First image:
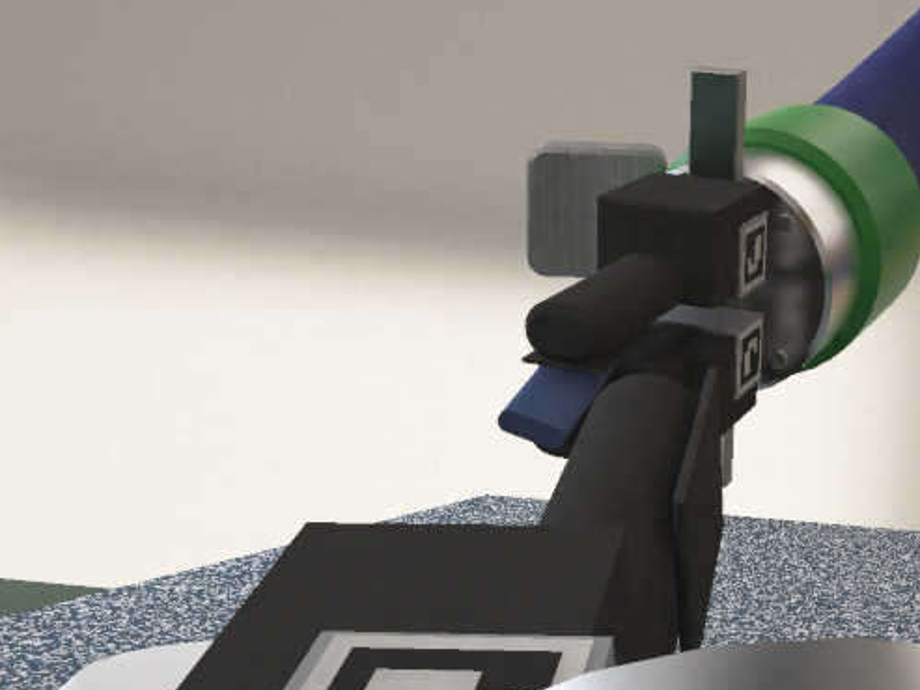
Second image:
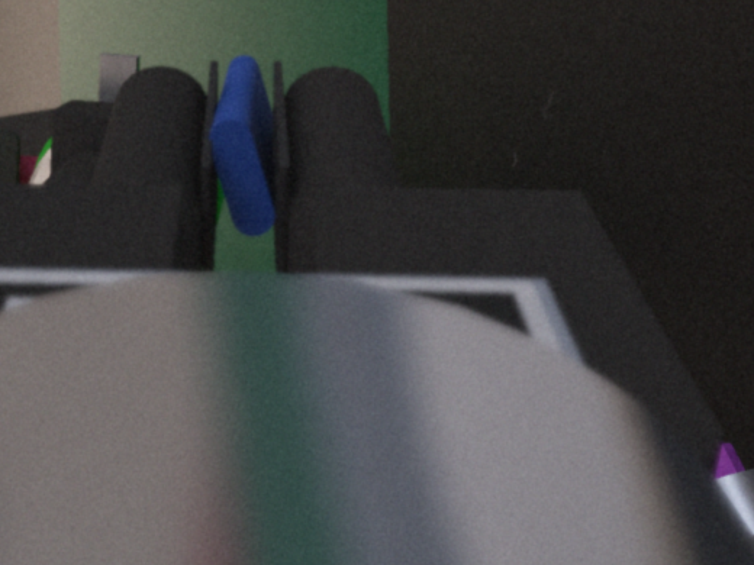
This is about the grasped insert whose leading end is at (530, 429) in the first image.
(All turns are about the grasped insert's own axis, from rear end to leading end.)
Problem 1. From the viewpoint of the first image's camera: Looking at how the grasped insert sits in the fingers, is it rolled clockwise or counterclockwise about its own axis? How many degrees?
16 degrees clockwise

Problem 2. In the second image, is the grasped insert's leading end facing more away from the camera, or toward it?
away

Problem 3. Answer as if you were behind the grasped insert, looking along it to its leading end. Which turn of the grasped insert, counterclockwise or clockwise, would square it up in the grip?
clockwise

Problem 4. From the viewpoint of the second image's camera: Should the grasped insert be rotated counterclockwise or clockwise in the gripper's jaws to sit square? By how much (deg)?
16 degrees clockwise

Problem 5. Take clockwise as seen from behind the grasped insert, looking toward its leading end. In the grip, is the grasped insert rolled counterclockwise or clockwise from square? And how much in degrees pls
16 degrees counterclockwise
